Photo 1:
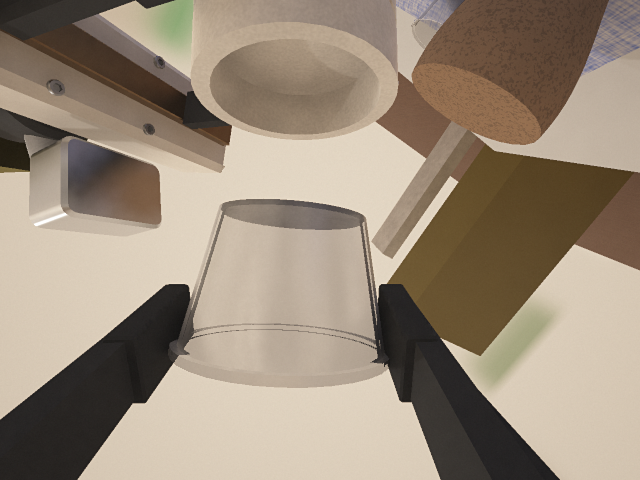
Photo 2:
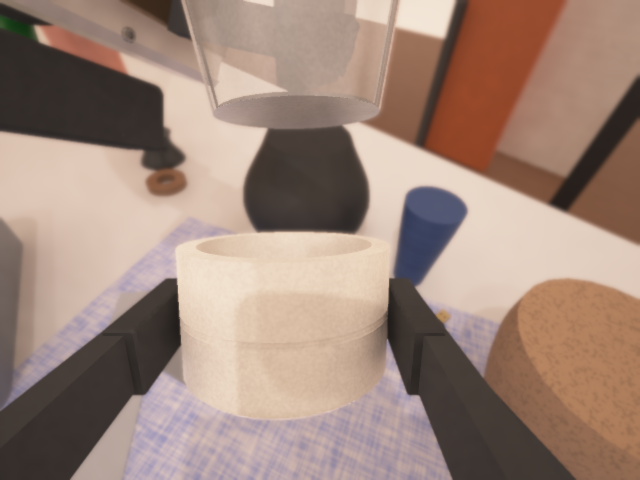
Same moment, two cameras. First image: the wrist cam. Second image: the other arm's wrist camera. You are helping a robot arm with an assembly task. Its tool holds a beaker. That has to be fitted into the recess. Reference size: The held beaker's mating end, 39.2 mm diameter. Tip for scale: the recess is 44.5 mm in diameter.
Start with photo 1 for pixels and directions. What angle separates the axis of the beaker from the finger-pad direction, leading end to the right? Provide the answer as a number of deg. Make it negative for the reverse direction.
3.9

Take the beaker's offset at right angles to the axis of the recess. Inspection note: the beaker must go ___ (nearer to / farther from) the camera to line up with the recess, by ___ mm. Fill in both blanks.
Nearer to, 4 mm

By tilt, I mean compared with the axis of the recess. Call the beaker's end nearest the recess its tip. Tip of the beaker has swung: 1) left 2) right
2

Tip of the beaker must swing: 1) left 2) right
1

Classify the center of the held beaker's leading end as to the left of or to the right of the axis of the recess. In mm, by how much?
1 mm left
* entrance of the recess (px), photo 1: (296, 99)
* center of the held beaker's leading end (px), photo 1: (293, 216)
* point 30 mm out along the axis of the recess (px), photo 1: (296, 208)
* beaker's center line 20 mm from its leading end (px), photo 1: (288, 290)
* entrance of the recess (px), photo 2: (286, 242)
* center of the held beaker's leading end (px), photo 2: (297, 116)
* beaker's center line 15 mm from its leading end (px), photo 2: (294, 48)
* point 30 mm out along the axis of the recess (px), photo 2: (284, 123)
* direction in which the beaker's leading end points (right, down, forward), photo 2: [0.03, 0.98, 0.19]
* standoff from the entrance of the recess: 31 mm
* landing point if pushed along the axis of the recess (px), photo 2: (298, 243)
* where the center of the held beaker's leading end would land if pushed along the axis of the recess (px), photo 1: (294, 107)

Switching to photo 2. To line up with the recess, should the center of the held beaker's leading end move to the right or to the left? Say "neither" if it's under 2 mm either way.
left
